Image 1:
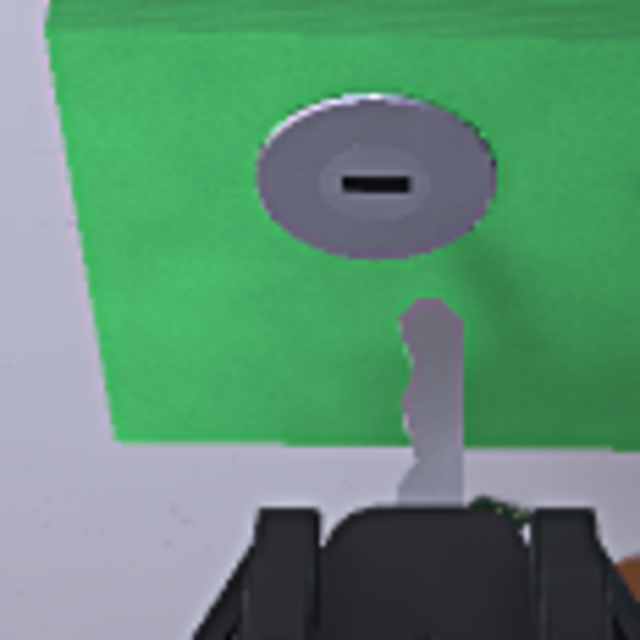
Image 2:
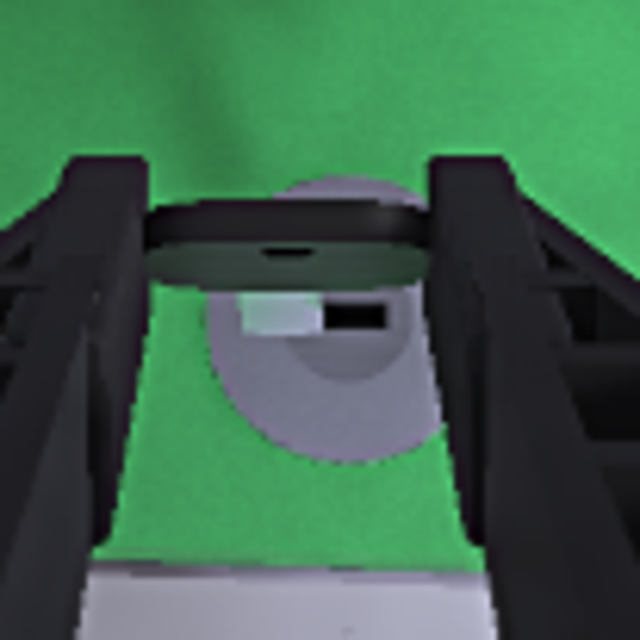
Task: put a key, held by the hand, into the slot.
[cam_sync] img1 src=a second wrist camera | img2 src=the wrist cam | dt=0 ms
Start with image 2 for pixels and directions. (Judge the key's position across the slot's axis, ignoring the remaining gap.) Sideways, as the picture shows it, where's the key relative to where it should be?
Too far left
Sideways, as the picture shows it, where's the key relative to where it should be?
Too far left
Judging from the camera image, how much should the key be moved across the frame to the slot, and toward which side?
6.5 mm toward the right
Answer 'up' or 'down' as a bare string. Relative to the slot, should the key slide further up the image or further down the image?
up
